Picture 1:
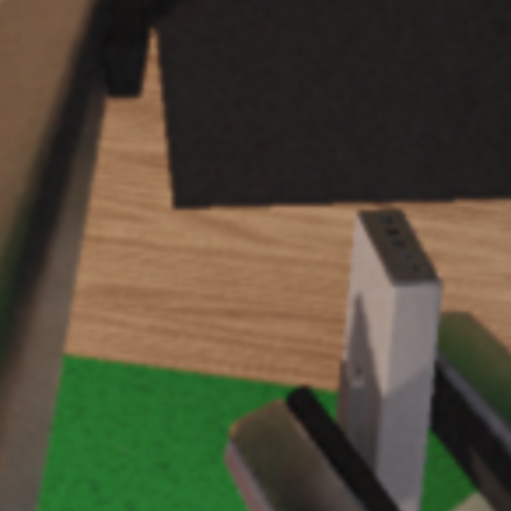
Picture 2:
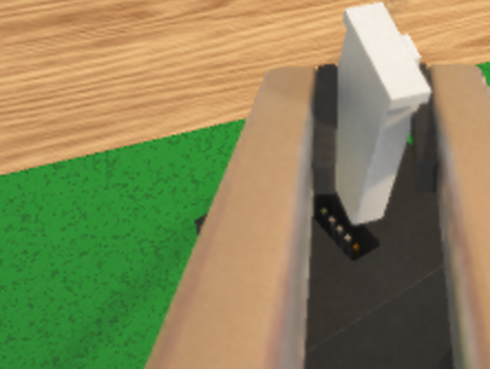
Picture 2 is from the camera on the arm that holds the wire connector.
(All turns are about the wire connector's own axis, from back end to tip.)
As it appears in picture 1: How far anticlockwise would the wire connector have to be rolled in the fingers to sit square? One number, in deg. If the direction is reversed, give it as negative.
22
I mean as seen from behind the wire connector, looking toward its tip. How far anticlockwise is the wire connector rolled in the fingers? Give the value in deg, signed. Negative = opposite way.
22
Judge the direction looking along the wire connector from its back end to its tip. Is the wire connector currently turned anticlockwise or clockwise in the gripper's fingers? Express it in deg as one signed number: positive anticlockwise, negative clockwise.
22
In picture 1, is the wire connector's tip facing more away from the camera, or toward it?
Toward
